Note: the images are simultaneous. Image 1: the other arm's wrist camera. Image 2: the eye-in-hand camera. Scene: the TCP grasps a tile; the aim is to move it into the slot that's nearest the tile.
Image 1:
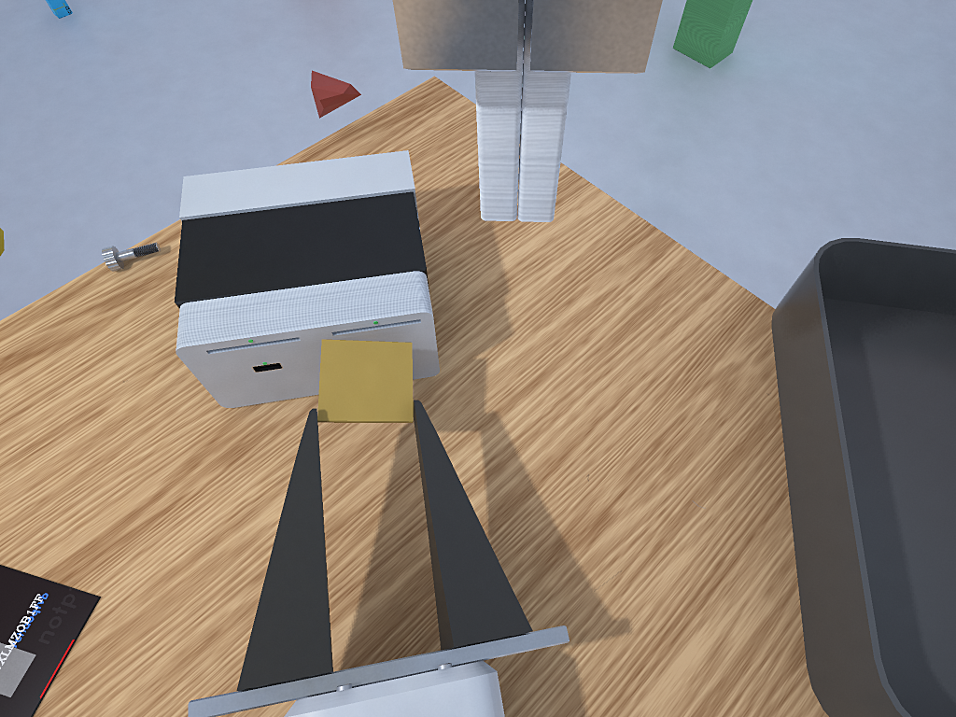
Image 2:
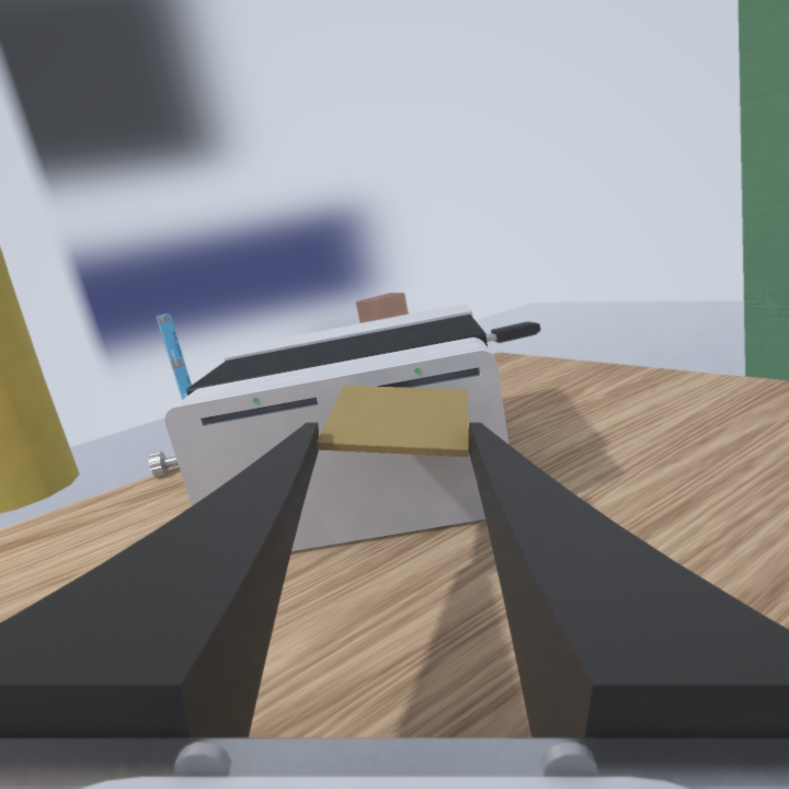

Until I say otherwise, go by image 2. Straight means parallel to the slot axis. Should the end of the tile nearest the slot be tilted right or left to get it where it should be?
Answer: left
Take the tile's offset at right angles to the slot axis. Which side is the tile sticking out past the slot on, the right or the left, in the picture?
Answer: left
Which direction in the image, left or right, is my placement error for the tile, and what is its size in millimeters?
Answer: Left, 5 mm
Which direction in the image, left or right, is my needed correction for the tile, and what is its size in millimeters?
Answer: Right, 5 mm
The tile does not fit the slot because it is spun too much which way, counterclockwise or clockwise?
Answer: clockwise
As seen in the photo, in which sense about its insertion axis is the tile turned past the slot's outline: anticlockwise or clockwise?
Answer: clockwise
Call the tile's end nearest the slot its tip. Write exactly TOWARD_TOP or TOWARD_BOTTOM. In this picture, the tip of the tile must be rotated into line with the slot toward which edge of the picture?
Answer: TOWARD_BOTTOM
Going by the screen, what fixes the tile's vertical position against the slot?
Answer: Bring it higher
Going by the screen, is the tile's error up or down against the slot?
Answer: The error is down on the screen.
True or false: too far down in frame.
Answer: True
